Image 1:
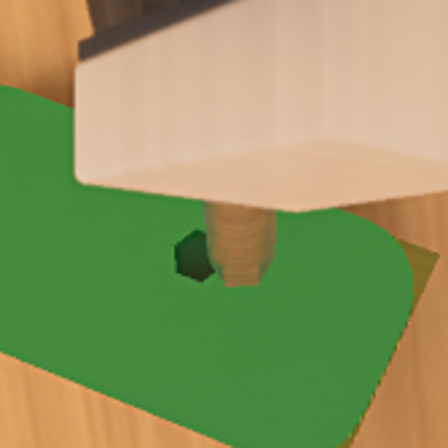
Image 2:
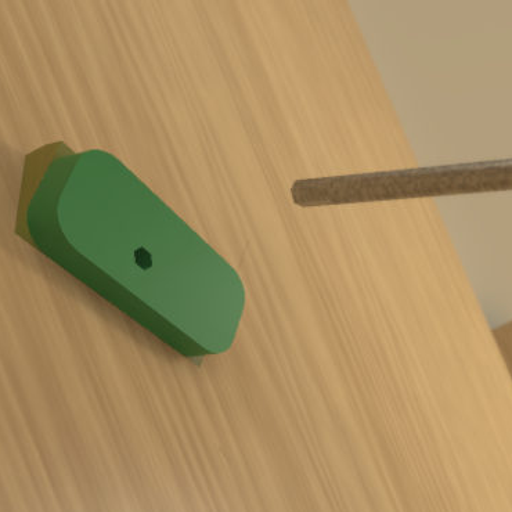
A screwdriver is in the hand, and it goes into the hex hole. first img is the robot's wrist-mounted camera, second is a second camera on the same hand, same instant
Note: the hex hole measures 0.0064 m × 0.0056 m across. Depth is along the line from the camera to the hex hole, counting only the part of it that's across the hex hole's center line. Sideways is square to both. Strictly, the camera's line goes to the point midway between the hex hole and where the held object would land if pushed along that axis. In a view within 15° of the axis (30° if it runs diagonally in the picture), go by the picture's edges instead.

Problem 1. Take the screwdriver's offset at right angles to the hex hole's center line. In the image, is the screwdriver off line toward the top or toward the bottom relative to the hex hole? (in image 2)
Toward the top
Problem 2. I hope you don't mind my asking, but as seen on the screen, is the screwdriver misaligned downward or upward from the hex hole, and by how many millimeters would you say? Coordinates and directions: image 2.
Upward, 8 mm
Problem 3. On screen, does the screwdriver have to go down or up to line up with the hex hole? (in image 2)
Down
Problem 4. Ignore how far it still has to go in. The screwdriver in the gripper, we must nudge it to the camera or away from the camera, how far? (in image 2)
Away from the camera, 5 mm.
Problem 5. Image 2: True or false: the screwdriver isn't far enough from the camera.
True
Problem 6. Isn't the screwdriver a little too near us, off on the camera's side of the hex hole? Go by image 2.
Yes
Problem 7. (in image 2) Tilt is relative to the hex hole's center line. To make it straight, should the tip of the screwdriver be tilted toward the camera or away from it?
The tip should be tilted 5.2° toward the camera.
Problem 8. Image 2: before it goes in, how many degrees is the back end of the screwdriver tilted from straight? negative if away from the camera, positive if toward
+5.2°
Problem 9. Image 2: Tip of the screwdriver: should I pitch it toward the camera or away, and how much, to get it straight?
Toward, 5.2°
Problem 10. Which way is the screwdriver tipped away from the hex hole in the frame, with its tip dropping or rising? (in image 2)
rising
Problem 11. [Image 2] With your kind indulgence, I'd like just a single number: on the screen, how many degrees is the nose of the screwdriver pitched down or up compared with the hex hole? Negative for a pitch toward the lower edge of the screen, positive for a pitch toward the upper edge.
+4.6°
